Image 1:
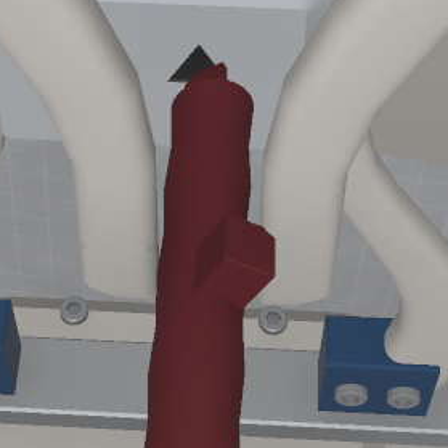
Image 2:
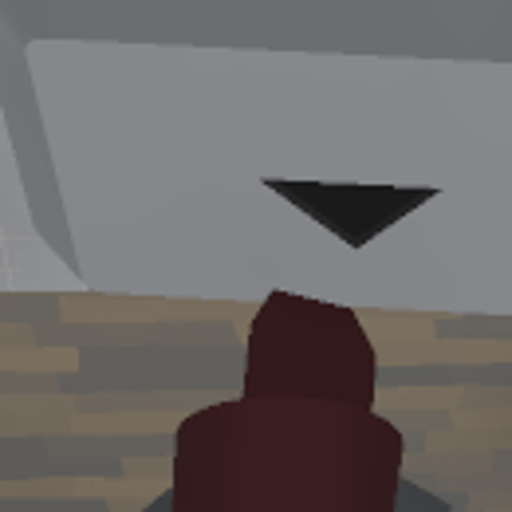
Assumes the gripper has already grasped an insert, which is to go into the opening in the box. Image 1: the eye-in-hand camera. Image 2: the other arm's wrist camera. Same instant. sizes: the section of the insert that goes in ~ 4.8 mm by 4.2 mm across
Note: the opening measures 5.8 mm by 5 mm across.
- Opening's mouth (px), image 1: [198, 70]
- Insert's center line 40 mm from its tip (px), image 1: [192, 437]
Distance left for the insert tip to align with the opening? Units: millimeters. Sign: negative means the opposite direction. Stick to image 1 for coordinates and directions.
1.6
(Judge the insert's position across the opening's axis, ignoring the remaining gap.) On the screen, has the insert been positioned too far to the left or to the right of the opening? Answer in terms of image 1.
It has been positioned too far to the right.
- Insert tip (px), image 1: [214, 72]
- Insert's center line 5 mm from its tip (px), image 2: [288, 444]
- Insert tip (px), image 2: [302, 306]
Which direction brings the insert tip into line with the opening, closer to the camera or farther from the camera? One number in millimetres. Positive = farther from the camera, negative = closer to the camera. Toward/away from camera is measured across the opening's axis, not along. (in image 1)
2.7
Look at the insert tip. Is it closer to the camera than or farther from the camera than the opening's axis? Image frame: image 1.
Closer
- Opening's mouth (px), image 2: [352, 206]
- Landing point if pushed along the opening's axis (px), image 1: [215, 52]
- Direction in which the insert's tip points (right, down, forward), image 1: [0.06, -0.75, 0.66]
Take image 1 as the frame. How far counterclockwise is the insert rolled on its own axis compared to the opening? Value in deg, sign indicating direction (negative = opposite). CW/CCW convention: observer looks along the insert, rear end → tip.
-27
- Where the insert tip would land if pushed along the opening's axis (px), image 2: [309, 234]
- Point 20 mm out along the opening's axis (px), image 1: [187, 228]
